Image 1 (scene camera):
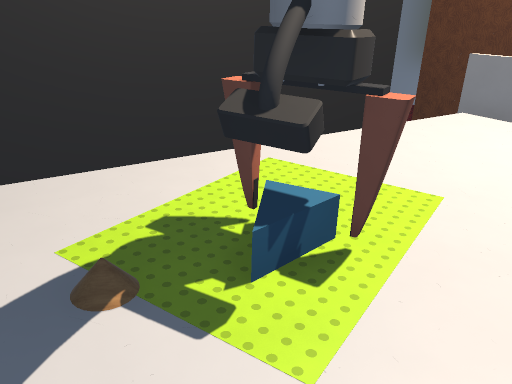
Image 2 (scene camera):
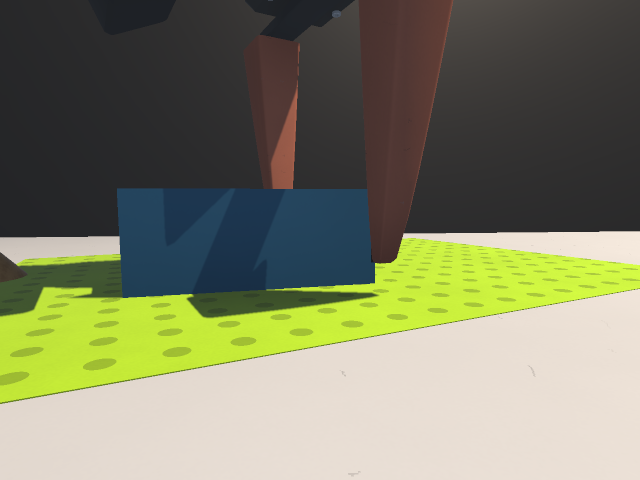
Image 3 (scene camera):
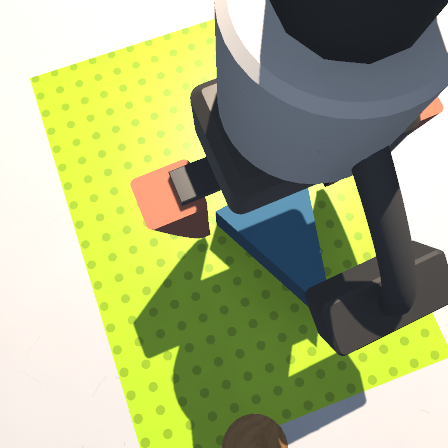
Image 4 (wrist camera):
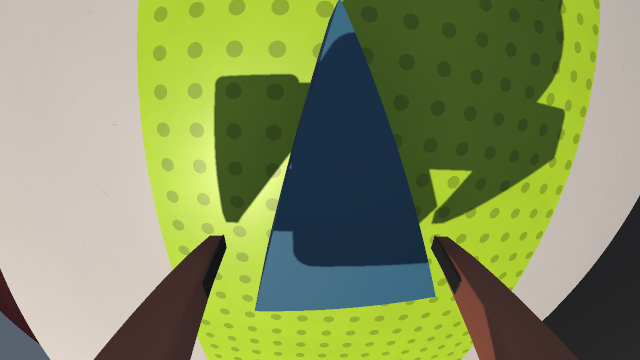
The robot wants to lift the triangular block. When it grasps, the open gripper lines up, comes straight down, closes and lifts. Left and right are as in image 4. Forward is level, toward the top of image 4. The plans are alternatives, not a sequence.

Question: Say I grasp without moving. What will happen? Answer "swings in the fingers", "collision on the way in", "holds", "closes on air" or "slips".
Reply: holds

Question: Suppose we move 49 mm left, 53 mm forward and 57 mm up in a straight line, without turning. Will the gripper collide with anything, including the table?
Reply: Yes

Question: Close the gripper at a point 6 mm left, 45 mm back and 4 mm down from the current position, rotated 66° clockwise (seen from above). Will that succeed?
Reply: No.

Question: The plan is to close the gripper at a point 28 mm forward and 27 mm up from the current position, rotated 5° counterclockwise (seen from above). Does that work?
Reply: Yes.

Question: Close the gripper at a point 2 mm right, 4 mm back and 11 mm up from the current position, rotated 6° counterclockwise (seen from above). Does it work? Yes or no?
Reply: Yes

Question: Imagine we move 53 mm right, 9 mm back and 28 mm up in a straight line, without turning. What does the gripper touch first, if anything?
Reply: The triangular block

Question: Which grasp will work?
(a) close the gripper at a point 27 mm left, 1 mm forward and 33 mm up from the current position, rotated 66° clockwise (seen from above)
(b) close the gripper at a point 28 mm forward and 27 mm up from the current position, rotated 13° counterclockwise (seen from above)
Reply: (b)

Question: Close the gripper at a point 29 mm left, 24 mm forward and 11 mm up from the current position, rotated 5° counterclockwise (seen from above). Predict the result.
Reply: A finger hits the triangular block on the way in.

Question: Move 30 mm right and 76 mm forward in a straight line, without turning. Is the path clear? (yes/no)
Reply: yes
